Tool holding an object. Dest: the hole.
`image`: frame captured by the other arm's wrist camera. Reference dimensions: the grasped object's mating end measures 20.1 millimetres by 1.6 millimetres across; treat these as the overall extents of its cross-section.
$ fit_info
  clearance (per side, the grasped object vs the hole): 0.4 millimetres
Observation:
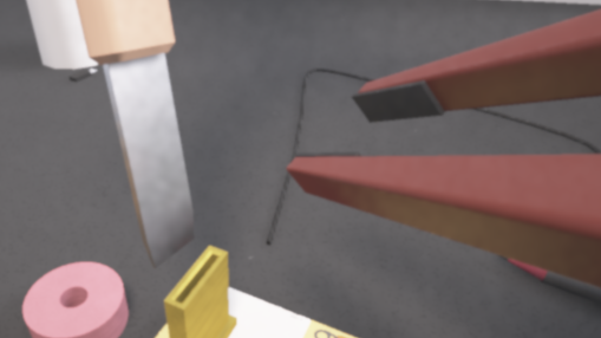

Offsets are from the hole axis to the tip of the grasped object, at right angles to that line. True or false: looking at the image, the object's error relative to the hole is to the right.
False
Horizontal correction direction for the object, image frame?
right
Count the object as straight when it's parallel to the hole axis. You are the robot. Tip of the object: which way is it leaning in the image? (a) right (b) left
a
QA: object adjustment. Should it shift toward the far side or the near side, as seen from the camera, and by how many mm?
Far side, 2 mm
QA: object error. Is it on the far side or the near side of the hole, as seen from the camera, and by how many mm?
Near side, 2 mm
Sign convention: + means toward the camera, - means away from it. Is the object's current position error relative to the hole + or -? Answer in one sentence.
The error is +.
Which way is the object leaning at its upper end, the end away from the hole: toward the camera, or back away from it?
Back away from it
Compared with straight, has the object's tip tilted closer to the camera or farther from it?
Closer to the camera.
